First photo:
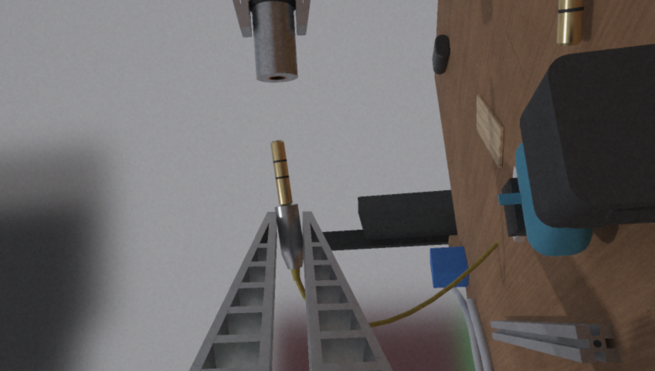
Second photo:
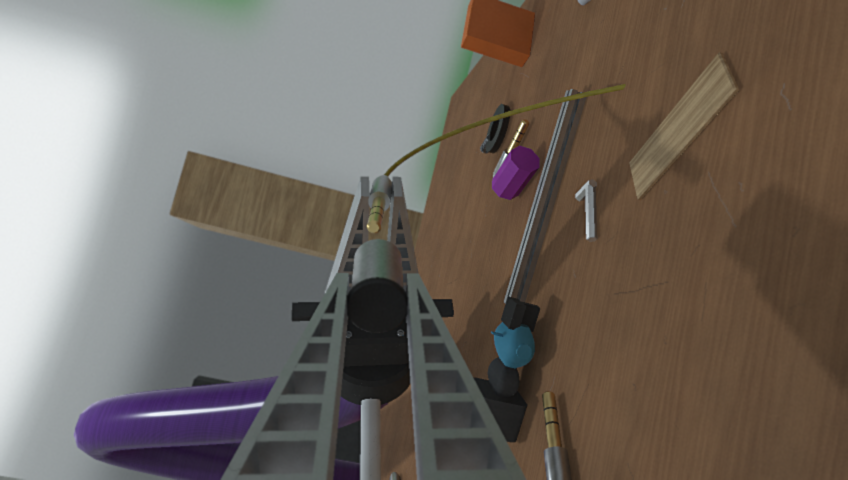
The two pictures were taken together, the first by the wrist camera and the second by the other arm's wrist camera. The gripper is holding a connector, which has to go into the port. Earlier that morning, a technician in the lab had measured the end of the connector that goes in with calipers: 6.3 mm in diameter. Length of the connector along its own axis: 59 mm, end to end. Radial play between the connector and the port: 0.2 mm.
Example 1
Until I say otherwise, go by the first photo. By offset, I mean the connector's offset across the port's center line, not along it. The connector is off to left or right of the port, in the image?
Left
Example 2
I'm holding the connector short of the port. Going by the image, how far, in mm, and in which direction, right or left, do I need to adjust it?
2.0 mm, right
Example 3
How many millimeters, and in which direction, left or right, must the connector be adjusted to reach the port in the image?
2.0 mm, right
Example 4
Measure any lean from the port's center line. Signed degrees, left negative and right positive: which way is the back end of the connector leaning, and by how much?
+4°
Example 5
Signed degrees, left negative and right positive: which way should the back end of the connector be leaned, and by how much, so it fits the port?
-4°
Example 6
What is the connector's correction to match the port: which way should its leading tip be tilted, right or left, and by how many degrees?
Right, 4 degrees
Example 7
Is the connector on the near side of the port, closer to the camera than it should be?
No
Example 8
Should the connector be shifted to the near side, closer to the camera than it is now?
Yes
